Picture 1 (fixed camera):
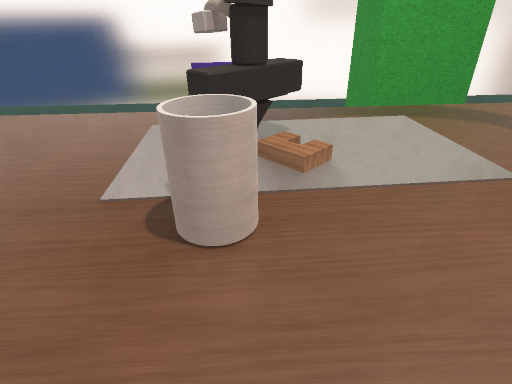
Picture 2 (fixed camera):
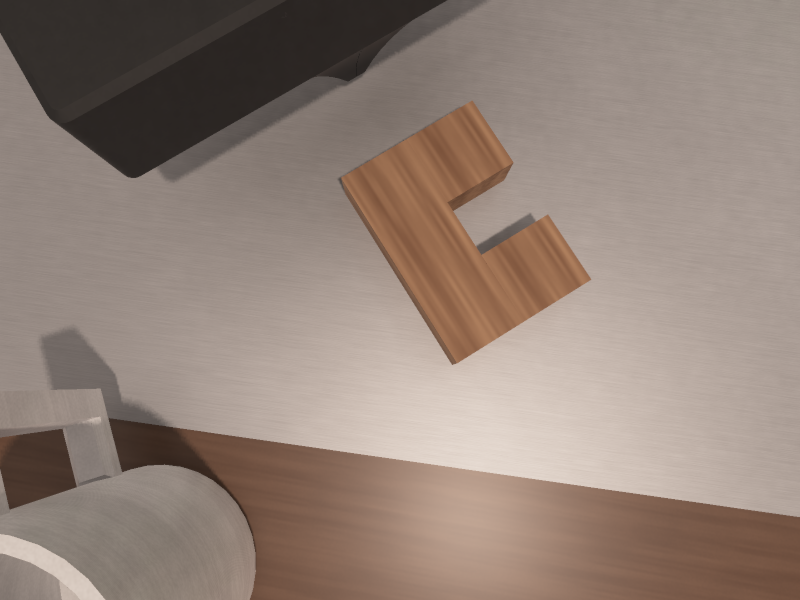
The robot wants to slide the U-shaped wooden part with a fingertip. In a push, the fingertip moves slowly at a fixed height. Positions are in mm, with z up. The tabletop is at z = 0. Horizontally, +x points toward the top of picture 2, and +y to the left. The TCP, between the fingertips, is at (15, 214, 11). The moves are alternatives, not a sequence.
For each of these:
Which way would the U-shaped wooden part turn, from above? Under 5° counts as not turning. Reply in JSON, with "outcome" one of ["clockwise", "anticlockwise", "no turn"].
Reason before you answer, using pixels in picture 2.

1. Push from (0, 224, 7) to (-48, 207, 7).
Center of mass: (456, 238)
Path: (326, 115) to (372, 243)
Looking along the push, its line passes 28 mm right of the center of mass.
Pushing on the right turns it counterclockwise.
Answer: {"outcome": "anticlockwise"}

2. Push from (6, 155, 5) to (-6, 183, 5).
Center of mass: (456, 238)
Path: (514, 102) to (439, 132)
Looking along the push, its line passes 39 mm right of the center of mass.
Pushing on the right turns it counterclockwise.
Answer: {"outcome": "anticlockwise"}
